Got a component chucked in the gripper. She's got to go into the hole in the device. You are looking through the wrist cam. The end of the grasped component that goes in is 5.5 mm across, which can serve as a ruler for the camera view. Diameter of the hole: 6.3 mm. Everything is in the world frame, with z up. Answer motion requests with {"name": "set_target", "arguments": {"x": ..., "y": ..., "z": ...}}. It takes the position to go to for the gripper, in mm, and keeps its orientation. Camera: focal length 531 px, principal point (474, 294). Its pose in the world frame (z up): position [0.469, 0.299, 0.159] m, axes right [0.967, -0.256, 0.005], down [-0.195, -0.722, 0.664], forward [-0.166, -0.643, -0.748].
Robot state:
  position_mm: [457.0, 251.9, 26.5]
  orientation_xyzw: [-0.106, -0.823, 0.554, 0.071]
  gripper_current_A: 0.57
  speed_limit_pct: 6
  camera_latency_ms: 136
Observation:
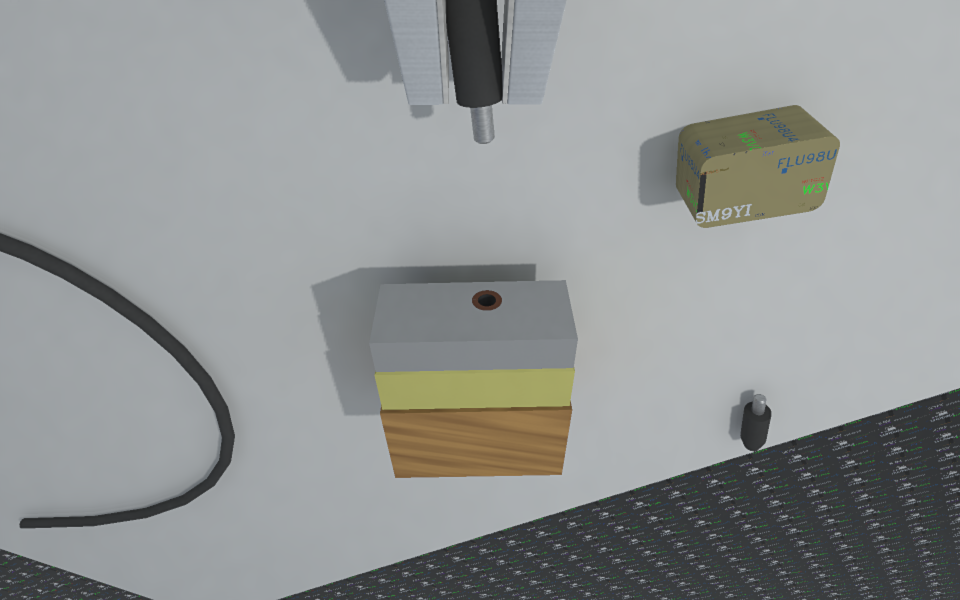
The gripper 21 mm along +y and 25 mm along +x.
{"name": "set_target", "arguments": {"x": 482.0, "y": 272.9, "z": 26.5}}
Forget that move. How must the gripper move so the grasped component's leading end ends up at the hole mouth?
{"name": "set_target", "arguments": {"x": 443.3, "y": 193.8, "z": 22.4}}
